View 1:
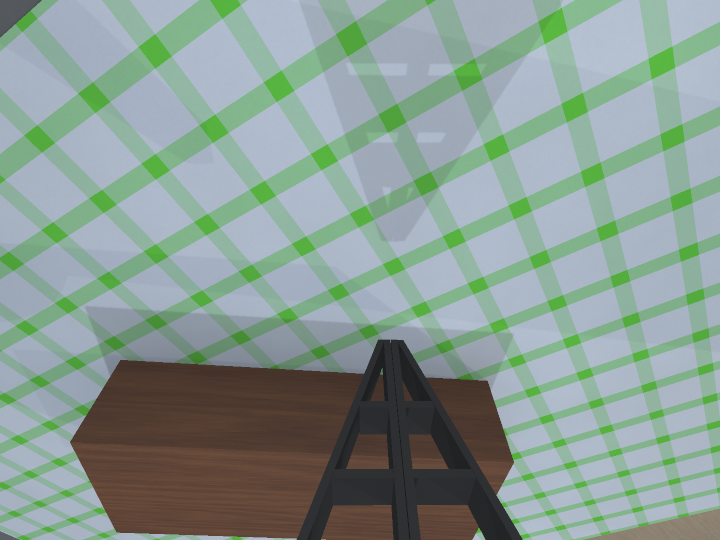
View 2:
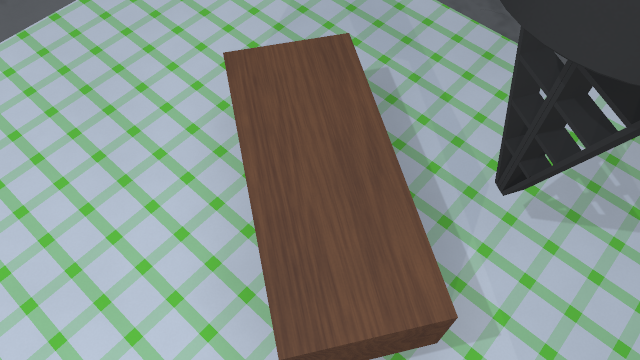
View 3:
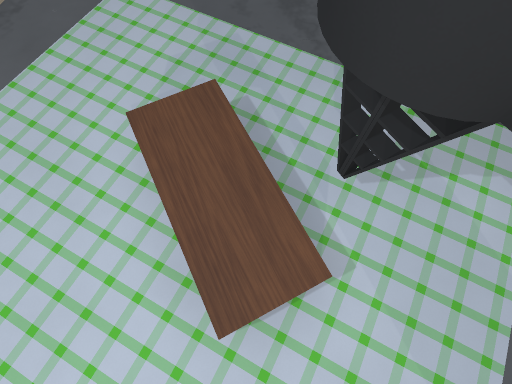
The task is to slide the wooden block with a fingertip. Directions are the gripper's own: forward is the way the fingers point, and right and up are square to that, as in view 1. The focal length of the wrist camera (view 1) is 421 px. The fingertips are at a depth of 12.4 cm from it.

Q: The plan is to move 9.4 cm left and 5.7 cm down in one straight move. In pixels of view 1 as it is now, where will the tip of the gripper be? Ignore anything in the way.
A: (127, 461)

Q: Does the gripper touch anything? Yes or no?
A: Yes
